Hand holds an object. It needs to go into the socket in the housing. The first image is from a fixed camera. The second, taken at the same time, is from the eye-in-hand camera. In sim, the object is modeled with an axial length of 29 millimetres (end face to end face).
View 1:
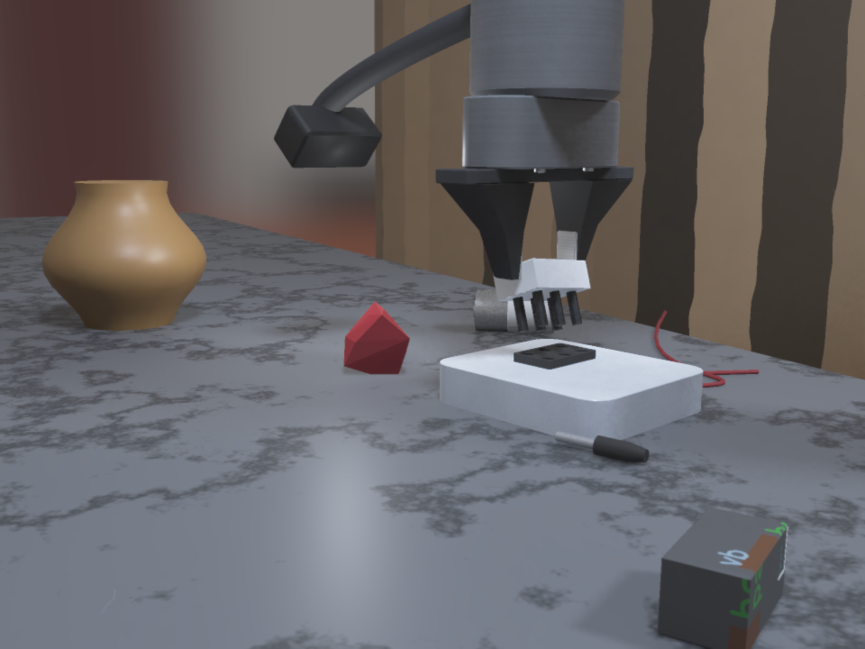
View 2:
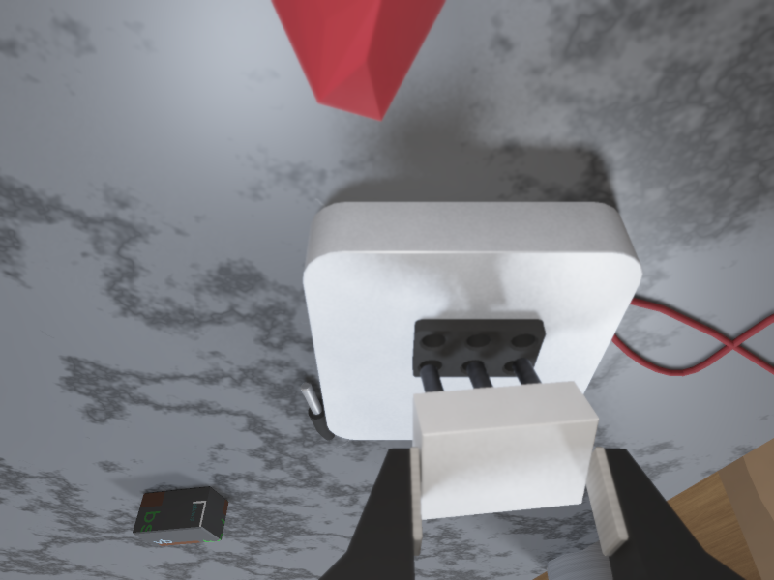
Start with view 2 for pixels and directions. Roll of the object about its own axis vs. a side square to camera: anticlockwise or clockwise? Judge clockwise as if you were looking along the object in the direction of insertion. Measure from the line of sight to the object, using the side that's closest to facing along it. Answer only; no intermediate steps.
Clockwise
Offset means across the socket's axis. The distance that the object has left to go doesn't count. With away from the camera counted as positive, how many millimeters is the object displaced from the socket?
-1.8 mm
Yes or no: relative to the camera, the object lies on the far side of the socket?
No
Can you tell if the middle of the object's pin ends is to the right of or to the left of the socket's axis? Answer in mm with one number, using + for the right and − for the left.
-1.6
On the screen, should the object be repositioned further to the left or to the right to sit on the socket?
It should be repositioned further to the right.
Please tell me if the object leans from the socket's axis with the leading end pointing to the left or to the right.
Left
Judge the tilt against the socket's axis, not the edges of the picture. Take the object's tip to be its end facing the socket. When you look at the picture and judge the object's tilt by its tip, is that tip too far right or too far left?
The tip is too far left.
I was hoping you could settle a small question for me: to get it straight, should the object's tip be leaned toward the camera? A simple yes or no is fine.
Yes
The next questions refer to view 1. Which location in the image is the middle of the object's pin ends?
(550, 328)
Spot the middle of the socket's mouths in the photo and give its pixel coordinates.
(555, 351)
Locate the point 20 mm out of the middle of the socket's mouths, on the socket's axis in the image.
(556, 308)
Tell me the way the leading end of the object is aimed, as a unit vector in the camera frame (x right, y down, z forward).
[0.16, 0.98, -0.15]
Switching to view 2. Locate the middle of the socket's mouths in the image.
(476, 355)
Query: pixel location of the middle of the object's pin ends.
(474, 387)
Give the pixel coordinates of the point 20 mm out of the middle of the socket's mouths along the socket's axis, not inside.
(484, 421)
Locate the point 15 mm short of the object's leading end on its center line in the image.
(489, 426)
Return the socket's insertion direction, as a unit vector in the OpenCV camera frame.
[0.00, -0.75, 0.66]
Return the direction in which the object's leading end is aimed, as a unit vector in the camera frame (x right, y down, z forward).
[-0.10, -0.46, 0.88]
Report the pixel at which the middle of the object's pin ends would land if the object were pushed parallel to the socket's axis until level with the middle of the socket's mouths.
(469, 352)
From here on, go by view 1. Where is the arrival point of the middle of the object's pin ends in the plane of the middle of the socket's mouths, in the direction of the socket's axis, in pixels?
(550, 351)
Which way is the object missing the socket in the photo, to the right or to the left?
It's missing it to the left.
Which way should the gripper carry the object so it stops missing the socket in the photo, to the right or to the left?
It should carry it to the right.
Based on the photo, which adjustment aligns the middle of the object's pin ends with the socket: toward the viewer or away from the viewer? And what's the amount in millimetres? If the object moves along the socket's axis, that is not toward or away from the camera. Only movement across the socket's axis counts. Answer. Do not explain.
0.5 mm away
